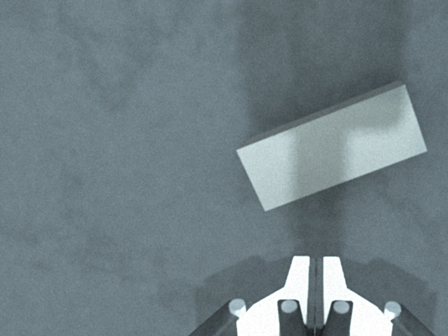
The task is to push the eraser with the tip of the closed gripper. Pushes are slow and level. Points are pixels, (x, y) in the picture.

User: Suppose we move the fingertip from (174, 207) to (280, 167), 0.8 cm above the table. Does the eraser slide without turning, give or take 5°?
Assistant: Yes.
